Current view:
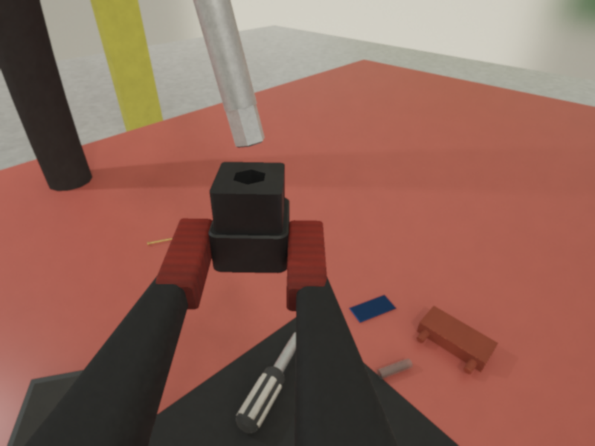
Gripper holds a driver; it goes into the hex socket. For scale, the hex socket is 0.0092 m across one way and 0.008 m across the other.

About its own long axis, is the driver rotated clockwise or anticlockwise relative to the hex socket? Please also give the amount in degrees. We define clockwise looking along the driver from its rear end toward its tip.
clockwise, 2°
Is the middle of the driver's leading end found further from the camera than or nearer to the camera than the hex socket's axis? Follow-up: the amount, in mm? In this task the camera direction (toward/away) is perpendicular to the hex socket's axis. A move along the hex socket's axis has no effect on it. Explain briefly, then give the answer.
Tip at [250, 143], hex socket at [249, 176]
Gap along the axis ≈ 5.5 mm
Pushed straight in, it lands at [251, 162]
Its miss has a component of 14.3 px further from the camera
Scale that way ≈ 1.53 px/mm
Offset = 14.3 / 1.53 = 9.3 mm
Answer: further, 9.3 mm
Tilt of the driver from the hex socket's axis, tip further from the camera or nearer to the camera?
nearer
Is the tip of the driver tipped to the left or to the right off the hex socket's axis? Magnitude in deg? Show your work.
Tip at [250, 143]
30 mm back along its center line: [218, 24]
If it were straight, that would be at [244, 20]
The difference has a component of 27.0 px to the left
At about 4.24 px/mm, that's 27.0 / 4.24 = 6.4 mm
Its rear end leans asin(6.4 / 30) = 12° that way, so its tip points to the right
Answer: right, 12°
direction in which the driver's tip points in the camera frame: [0.22, 0.90, 0.39]
